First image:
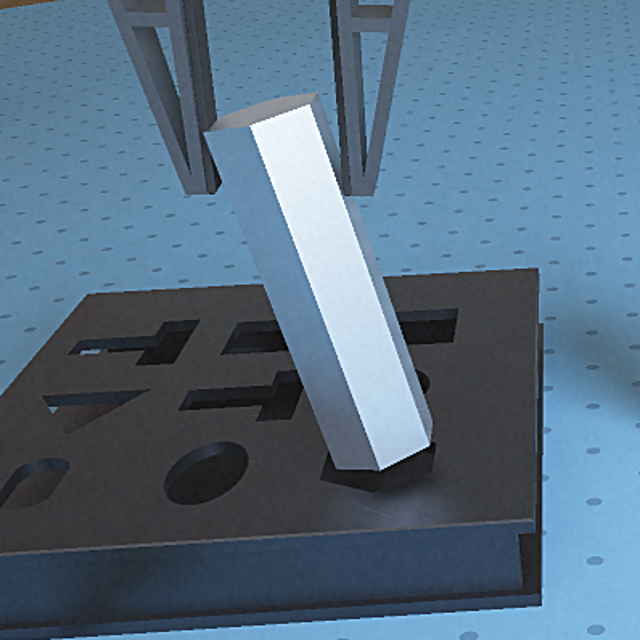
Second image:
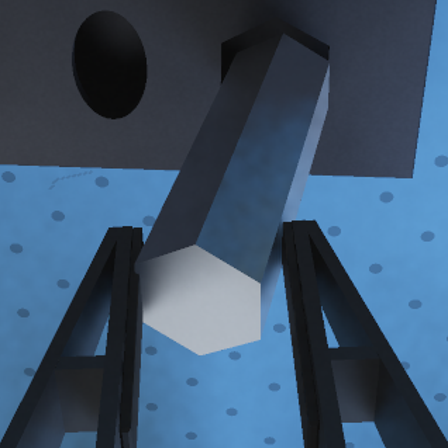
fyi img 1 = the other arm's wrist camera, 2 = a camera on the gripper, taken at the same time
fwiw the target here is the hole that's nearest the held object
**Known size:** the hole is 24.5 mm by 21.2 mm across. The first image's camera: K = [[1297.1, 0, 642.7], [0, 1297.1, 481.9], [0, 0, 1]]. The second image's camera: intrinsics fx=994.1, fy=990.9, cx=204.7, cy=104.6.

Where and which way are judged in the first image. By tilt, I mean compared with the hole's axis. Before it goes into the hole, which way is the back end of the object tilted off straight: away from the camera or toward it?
The back end is tilted 3° away from the camera.
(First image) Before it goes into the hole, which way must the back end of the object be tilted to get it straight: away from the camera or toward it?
The back end must be tilted 3° toward the camera.
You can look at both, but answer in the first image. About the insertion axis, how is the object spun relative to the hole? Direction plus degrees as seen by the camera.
CCW 2°
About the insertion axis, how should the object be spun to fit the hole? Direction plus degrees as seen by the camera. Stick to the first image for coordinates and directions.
CW 2°
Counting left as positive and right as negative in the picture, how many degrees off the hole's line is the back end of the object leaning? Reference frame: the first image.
11°
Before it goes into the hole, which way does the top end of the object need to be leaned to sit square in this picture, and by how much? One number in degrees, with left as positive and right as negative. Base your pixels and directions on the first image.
-11°
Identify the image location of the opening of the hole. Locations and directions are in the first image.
(379, 461)
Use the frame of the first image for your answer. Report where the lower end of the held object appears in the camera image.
(385, 444)
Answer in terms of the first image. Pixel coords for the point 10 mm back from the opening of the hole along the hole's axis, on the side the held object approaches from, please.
(372, 414)
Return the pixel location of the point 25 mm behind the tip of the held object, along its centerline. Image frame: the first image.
(341, 326)
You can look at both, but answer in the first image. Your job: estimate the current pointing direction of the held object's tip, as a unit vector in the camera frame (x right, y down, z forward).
[0.23, 0.85, 0.47]
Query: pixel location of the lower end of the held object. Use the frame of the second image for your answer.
(282, 80)
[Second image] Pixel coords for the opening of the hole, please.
(274, 71)
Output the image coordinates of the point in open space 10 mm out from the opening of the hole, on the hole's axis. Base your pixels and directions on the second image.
(273, 98)
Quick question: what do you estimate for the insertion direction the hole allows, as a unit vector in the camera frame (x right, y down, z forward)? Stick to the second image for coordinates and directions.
[0.06, -0.54, 0.84]
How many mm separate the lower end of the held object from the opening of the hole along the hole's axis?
3 mm
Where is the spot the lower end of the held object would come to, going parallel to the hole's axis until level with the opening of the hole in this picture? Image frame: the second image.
(282, 71)
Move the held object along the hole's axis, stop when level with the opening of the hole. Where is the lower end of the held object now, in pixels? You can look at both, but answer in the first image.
(387, 460)
